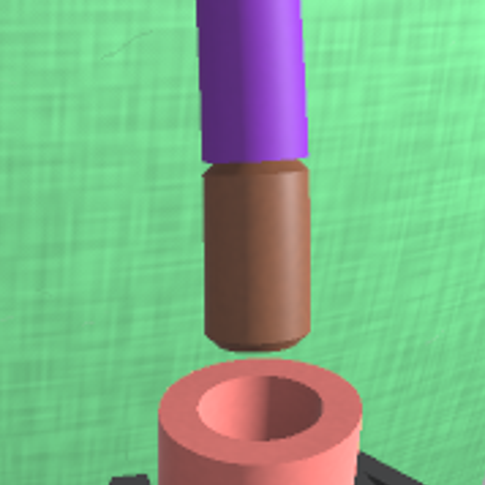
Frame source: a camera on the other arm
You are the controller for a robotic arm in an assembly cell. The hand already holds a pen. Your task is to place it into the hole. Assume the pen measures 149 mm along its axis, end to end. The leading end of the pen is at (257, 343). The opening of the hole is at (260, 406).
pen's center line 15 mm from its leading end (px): (255, 158)
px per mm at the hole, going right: 12.2
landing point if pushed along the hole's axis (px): (254, 407)

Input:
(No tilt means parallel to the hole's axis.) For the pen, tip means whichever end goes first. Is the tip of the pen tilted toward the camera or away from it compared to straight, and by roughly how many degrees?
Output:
Toward the camera, 14°

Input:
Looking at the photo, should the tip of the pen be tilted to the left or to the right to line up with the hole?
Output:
To the left.

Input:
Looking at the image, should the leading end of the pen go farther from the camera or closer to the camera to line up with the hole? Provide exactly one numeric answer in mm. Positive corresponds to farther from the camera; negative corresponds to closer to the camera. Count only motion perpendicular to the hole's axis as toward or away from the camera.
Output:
0.2
